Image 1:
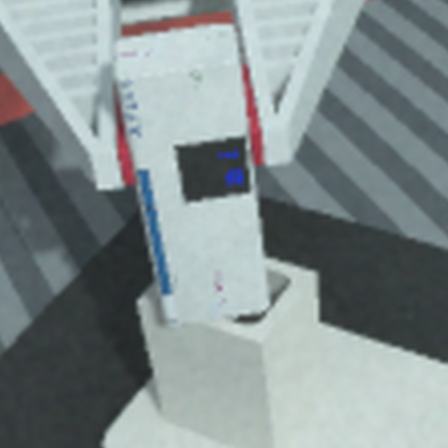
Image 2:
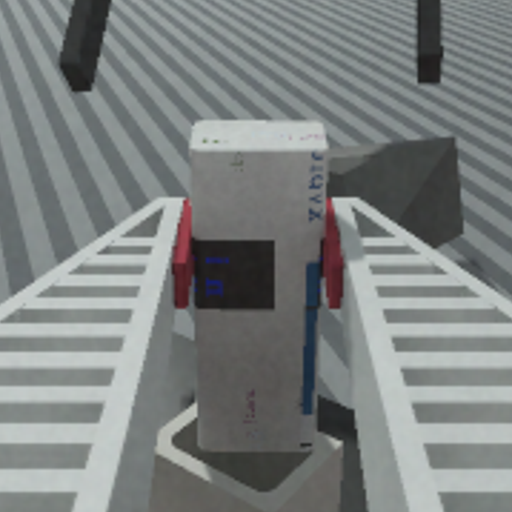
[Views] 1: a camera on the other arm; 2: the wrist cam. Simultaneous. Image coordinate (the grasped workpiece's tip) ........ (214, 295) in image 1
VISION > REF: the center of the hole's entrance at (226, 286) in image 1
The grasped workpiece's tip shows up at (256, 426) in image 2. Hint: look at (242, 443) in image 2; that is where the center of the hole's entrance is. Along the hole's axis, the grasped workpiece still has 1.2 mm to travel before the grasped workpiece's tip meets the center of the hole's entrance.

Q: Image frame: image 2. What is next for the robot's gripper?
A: Roll the grasped workpiece 37° clockwise, as seen from its rear end. Shift the grasped workpiece 2.5 mm to the left and 3.3 mm toward the viewer. Then slide it straight in.
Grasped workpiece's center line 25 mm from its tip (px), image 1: (198, 193)
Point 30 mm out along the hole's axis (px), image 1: (207, 163)
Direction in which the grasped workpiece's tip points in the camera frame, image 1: [0.07, 0.66, 0.75]
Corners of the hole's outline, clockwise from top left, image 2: (164, 441), (221, 397), (320, 445), (267, 497)
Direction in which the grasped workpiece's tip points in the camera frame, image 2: [-0.01, 0.91, 0.42]
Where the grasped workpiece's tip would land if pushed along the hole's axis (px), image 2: (256, 431)
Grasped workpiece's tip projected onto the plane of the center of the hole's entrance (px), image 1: (215, 299)
